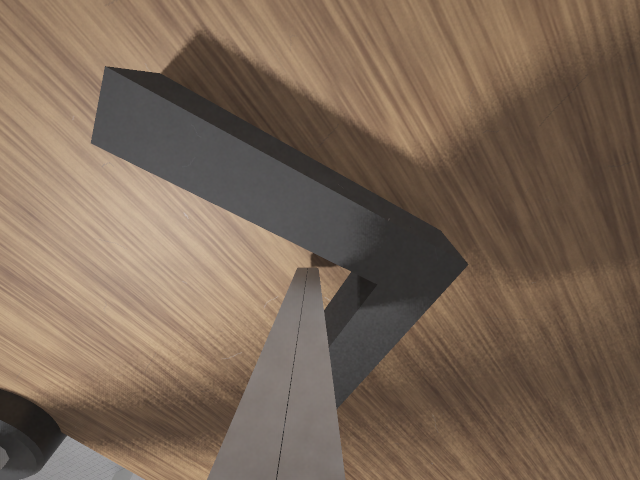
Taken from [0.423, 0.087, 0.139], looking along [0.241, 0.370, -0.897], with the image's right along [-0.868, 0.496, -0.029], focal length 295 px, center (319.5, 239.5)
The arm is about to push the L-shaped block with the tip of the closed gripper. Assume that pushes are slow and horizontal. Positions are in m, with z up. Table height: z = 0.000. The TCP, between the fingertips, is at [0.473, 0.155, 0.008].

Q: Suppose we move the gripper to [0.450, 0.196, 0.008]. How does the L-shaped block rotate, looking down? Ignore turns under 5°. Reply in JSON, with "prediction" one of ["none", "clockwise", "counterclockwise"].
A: {"prediction": "none"}

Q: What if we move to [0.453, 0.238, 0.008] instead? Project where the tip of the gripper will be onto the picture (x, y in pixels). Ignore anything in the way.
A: [405, 359]

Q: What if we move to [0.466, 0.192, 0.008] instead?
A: [353, 315]

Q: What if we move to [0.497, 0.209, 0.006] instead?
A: [320, 351]

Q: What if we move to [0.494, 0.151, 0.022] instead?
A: [266, 299]
